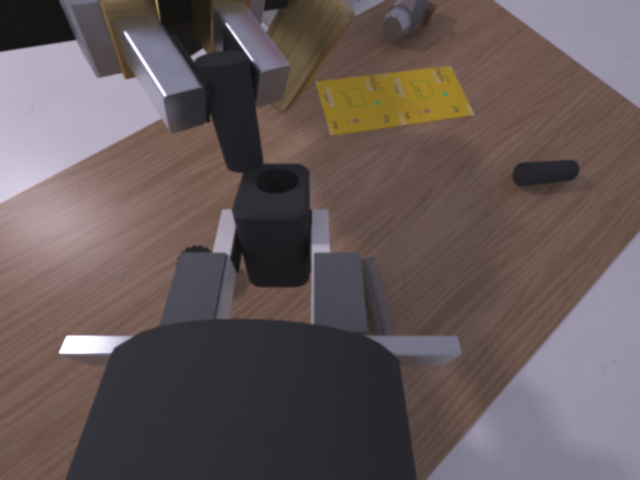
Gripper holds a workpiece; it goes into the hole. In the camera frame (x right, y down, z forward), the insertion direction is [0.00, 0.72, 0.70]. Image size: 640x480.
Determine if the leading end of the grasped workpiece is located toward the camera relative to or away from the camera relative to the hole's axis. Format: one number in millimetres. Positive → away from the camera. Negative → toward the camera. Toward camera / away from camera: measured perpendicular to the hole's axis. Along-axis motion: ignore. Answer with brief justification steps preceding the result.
Leading end at [244, 162], hole at [277, 180]
Gap along the axis ≈ 0.4 mm
Pushed straight in, it lands at [245, 163]
Its miss has a component of 20.4 px away from the camera
Scale that way ≈ 1.29 px/mm
Offset = 20.4 / 1.29 = 15.8 mm
=> 15.8
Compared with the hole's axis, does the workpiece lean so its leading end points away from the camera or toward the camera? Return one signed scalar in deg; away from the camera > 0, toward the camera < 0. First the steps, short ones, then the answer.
If it were straight, the workpiece would be seen about 60° from end-on
It's seen about 60° from end-on
Its back end leans 60 - 60 = 0°
=> 0
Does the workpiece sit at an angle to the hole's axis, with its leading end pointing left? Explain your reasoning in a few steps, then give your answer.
Leading end at [244, 162]
30 mm back along its center line: [228, 90]
If it were straight, that would be at [231, 89]
The difference has a component of 3.1 px left
At about 2.81 px/mm, that's 3.1 / 2.81 = 1.1 mm
Its back end leans asin(1.1 / 30) = 2° that way, so its leading end points right
=> no
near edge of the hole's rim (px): [279, 193]
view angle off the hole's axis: 56 deg
